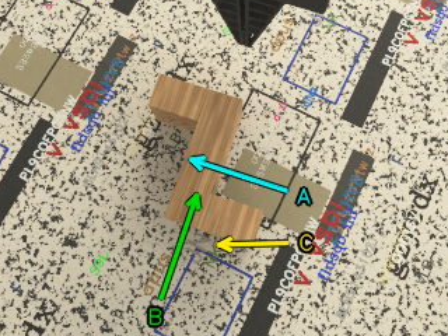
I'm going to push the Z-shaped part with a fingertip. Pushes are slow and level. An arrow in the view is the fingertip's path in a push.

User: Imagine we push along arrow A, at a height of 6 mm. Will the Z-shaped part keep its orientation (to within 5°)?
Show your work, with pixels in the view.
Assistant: The push goes from (286, 190) to (191, 159).
In the view, it goes mostly left.
The center of mass is at (206, 162).
The push's line passes through the center of mass.
Pushing left, through the center of mass, slides it with almost no turn.
Answer: Yes.
